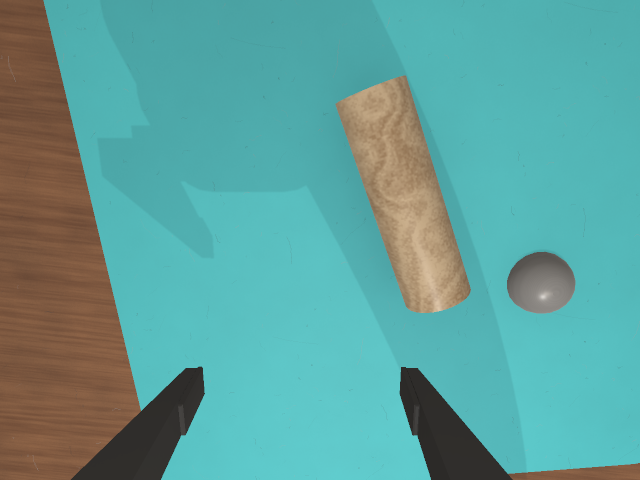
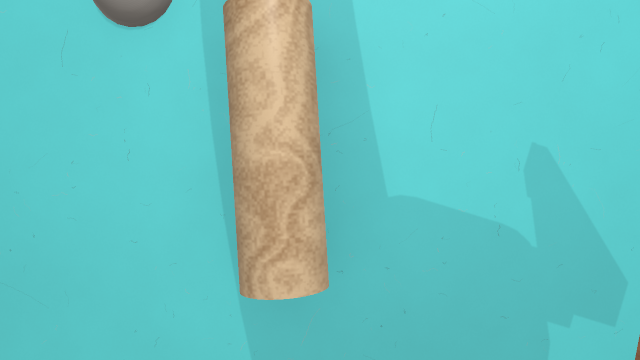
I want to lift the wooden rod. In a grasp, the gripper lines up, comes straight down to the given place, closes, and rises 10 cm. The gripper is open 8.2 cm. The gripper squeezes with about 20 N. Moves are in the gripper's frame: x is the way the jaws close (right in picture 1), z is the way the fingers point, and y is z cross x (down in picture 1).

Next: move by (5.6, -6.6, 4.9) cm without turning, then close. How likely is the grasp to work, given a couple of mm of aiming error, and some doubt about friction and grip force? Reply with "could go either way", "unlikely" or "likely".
unlikely

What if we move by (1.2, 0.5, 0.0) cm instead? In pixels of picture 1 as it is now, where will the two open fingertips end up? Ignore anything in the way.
(232, 391) and (427, 391)

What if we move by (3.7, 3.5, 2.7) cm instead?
(296, 410) and (459, 410)
